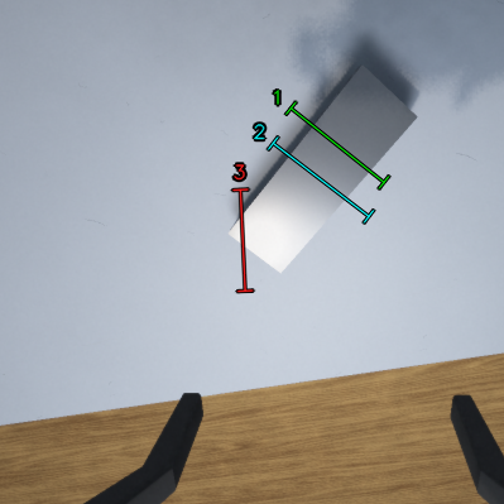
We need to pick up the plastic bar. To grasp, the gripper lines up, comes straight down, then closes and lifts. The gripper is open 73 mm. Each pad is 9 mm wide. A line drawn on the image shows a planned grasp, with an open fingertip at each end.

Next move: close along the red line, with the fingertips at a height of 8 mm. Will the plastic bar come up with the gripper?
No.
